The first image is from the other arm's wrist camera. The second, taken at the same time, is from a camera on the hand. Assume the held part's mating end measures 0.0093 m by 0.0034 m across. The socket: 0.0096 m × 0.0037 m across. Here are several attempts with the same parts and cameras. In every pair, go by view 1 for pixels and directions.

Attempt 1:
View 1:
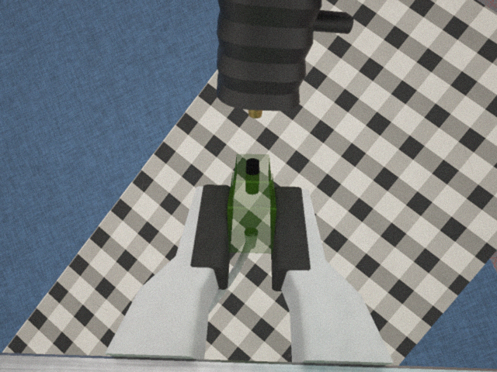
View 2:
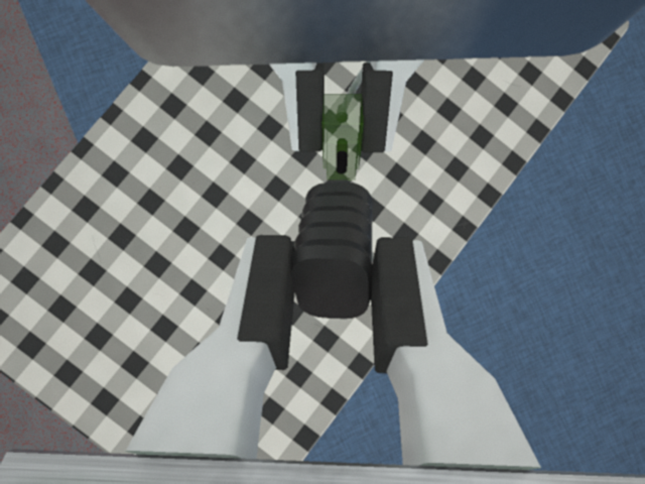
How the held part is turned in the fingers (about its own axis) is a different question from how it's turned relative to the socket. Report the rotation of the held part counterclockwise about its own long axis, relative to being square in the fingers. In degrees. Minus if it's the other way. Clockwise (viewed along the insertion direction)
5
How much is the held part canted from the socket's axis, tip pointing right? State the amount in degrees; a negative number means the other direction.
-4
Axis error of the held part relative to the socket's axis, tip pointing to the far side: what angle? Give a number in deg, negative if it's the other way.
10
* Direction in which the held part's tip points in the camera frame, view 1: [-0.08, 0.73, 0.68]
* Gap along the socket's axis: 14.4 mm

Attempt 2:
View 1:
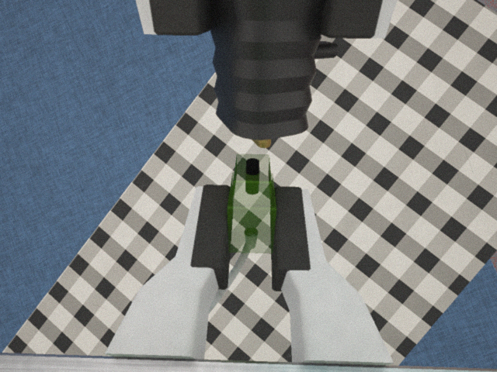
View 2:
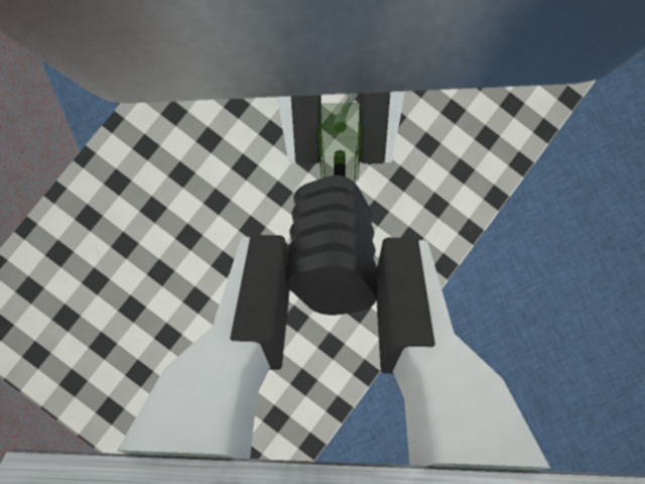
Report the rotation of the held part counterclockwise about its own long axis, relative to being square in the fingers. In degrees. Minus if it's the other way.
26
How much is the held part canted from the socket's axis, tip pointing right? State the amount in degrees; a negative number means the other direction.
0
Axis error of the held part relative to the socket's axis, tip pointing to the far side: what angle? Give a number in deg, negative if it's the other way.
2
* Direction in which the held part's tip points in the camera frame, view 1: [-0.01, 0.82, 0.57]
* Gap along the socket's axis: 7.2 mm

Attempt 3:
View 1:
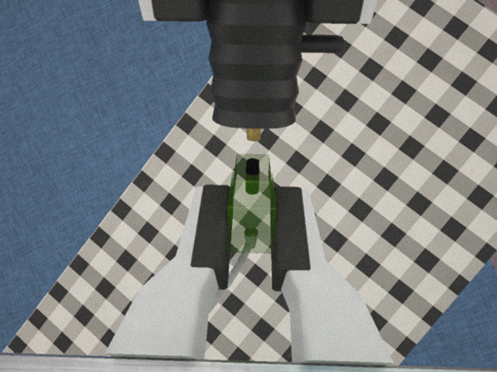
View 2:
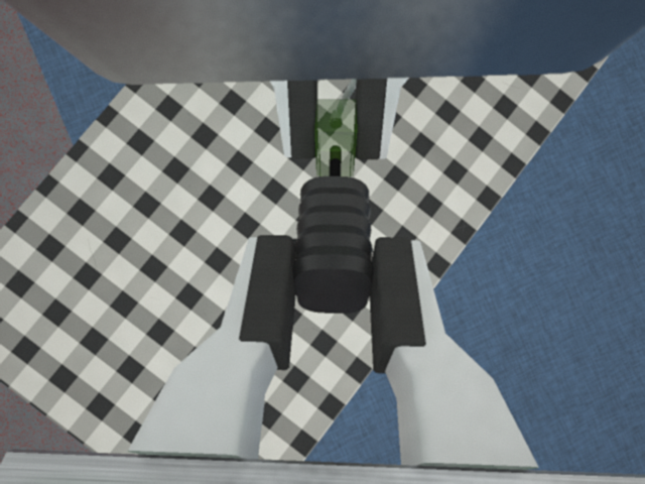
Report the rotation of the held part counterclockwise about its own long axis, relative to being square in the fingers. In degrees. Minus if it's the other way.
0
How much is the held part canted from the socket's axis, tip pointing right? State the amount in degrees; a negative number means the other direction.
0
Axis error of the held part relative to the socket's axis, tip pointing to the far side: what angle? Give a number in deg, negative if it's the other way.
0
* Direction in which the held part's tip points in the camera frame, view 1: [-0.01, 0.84, 0.55]
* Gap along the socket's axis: 9.2 mm

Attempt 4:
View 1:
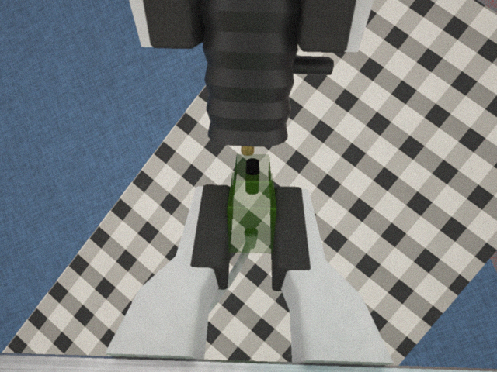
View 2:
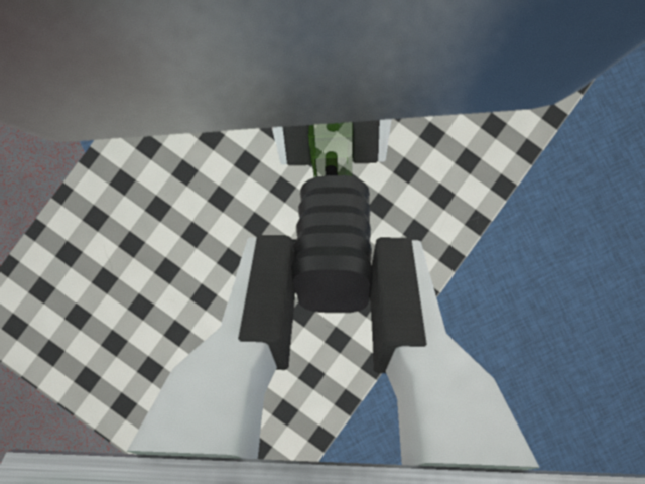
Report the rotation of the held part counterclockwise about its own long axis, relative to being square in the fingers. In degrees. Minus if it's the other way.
3
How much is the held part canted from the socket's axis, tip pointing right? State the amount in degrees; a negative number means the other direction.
-1
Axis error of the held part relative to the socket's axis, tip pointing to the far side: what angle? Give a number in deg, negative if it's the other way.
1
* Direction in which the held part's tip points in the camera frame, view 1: [-0.03, 0.83, 0.56]
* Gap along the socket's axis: 5.2 mm
